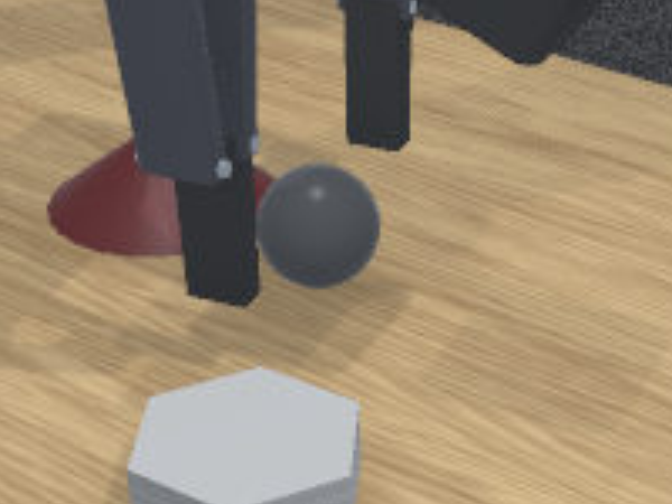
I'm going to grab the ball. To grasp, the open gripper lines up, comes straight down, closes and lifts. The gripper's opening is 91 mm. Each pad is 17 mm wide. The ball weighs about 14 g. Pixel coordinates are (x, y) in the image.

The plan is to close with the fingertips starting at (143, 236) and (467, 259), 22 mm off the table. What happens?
It slips out as the fingers close.
